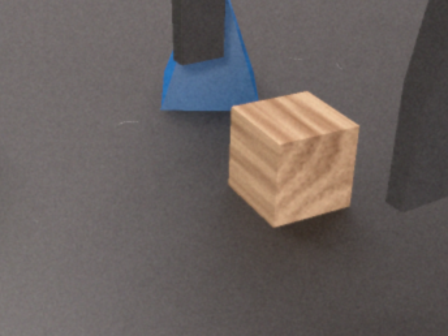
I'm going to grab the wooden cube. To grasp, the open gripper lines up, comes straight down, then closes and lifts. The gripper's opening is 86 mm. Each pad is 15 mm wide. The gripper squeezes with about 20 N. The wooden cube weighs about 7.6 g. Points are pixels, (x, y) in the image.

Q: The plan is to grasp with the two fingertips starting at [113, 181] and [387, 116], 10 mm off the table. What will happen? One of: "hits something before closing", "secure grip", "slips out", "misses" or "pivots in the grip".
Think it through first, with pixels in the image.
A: Way in: clear.
The fingers overlap it by 14 mm from their tips.
Width at the pads: 22 mm
Once gripped, the pads press on it head-on.
Weight: about 7.6 g
Center of mass: [291, 156], 10 mm horizontally from the middle of where it's gripped
The pads can hold that.
Answer: secure grip
